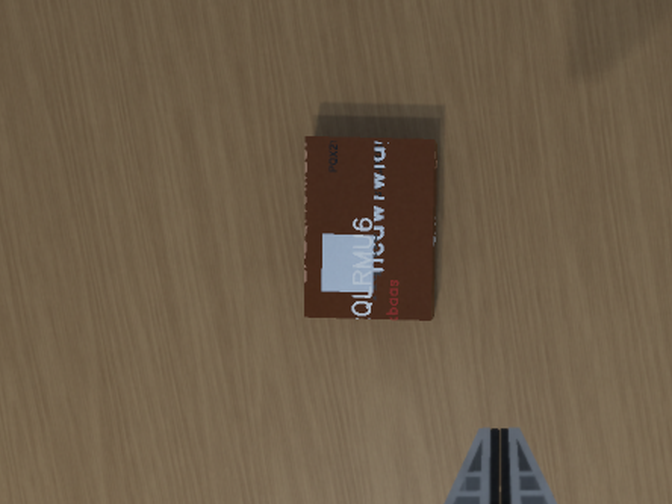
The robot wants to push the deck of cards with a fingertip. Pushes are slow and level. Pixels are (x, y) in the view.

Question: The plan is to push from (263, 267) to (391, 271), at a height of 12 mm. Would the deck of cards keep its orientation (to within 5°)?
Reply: No.
